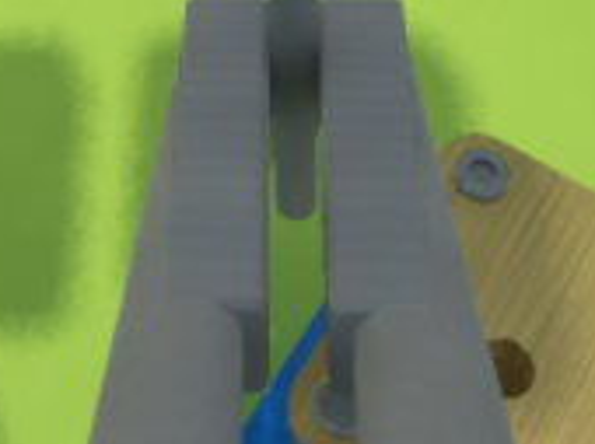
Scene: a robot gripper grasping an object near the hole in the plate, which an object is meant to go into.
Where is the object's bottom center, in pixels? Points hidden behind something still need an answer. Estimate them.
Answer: (296, 203)
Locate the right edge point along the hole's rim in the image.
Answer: (534, 373)
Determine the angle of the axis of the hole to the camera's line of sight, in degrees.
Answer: 19 degrees
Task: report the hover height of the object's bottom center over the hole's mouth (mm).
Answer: 1 mm
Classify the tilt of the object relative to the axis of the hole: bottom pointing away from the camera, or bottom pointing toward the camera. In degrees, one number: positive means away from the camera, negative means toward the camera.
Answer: 0
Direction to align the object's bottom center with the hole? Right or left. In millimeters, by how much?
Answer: right, 24 mm
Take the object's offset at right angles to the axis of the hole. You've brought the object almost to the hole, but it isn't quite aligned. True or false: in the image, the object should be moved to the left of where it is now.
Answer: False
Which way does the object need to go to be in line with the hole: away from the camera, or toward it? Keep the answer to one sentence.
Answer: It needs to go toward the camera.
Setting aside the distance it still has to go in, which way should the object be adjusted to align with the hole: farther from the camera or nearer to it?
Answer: Nearer
